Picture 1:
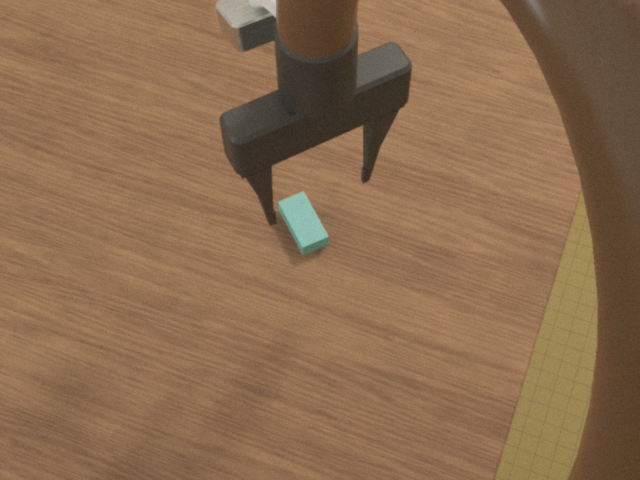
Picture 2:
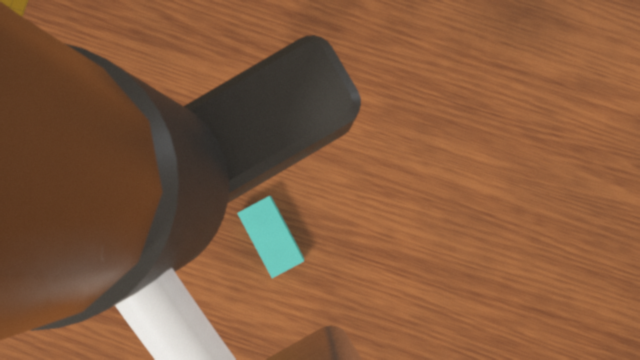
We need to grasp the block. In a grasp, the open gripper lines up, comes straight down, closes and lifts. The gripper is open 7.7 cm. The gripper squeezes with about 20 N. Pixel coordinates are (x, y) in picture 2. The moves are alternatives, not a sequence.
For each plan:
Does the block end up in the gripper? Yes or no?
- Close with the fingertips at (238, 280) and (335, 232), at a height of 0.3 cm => Yes
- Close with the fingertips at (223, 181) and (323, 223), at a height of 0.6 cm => No
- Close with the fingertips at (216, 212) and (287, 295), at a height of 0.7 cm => No
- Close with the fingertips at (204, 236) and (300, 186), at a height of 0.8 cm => Yes
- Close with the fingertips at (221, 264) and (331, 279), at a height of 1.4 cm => No
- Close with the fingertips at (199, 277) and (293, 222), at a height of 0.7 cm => Yes
